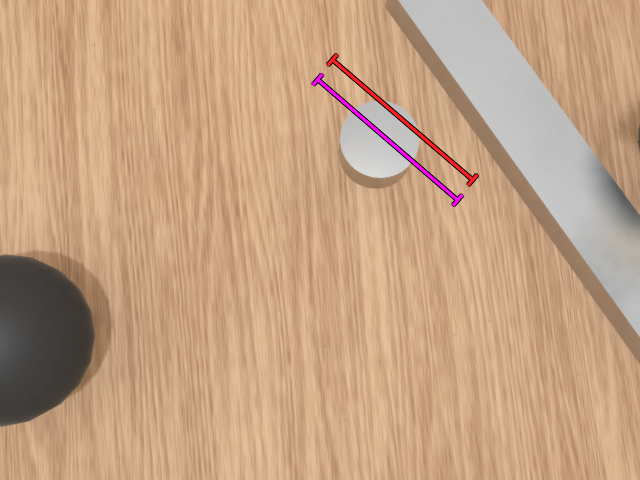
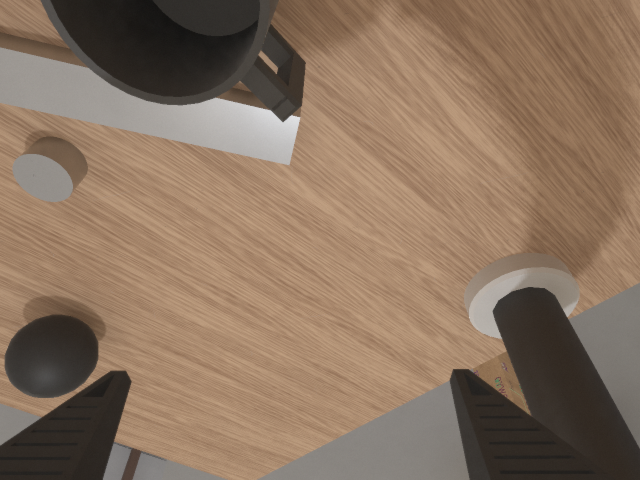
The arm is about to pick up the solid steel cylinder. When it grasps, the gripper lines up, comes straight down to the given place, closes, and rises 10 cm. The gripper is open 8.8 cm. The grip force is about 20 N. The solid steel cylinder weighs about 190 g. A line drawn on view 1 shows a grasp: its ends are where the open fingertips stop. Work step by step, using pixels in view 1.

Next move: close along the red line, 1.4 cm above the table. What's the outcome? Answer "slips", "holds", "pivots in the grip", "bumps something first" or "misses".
Open fingertips: [332, 59] and [472, 179]
Way in: clear.
The fingers overlap it by 1.0 cm from their tips.
They meet a corner or a slope.
That's too steep for friction to hold.
Answer: slips
